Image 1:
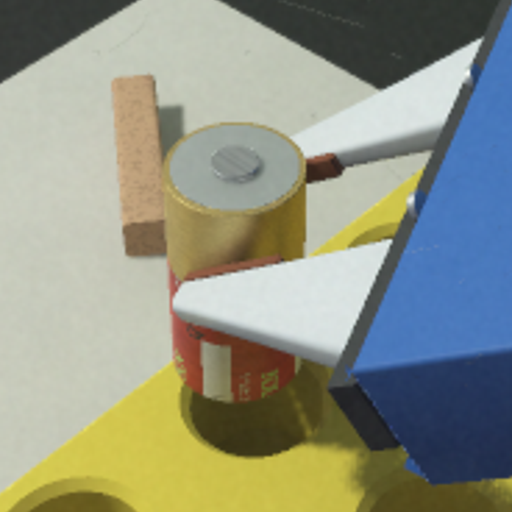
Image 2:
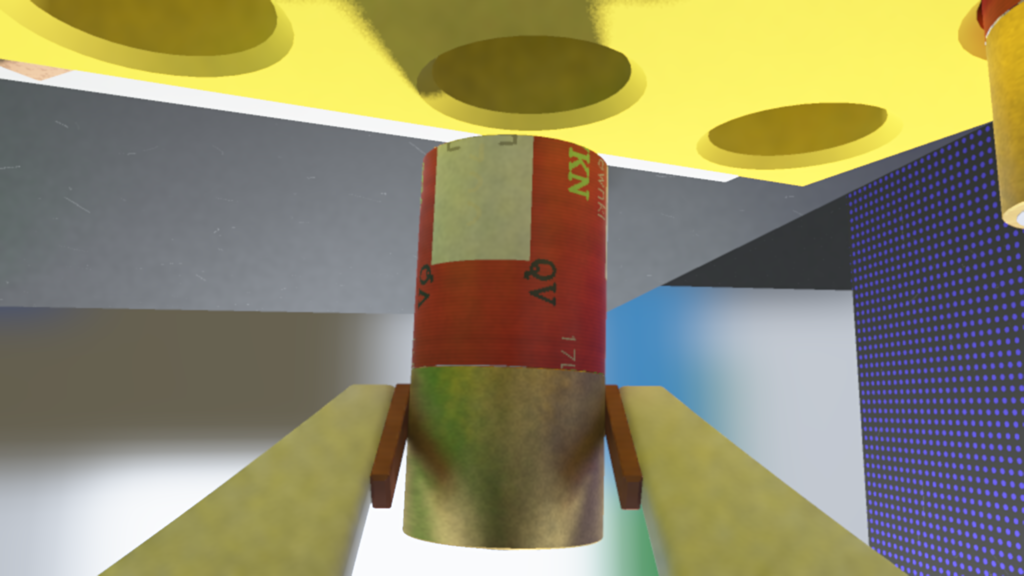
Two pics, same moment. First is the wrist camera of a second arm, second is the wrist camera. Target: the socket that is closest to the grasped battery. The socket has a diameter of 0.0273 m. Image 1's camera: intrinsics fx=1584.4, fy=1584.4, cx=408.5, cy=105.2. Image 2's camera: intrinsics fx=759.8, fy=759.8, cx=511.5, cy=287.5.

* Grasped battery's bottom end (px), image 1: [238, 353]
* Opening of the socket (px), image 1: [256, 396]
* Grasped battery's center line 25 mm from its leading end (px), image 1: [236, 264]
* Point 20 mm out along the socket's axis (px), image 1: [253, 330]
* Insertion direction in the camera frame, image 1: [-0.03, 0.76, 0.65]
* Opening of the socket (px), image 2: [531, 90]
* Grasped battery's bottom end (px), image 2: [515, 166]
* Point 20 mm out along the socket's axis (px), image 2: [531, 232]
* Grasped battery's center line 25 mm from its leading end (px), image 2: [509, 342]
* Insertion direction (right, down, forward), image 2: [0.00, -0.99, 0.15]
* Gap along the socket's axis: 9.4 mm
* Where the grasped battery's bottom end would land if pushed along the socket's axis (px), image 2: [515, 102]
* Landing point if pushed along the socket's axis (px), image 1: [240, 383]
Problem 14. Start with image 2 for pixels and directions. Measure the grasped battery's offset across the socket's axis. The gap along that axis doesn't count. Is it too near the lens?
No
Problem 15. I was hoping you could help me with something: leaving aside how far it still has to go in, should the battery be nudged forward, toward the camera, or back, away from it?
forward
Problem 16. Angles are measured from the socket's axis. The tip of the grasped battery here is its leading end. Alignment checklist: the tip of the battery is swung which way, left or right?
right
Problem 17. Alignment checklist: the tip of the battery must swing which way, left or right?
left
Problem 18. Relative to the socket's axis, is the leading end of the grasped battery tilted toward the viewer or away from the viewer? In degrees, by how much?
1.0° away
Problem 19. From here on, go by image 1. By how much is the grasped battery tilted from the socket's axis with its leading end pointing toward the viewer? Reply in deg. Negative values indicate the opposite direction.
1.1
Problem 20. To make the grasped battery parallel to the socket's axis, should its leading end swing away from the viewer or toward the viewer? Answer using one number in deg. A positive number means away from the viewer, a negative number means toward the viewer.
1.1
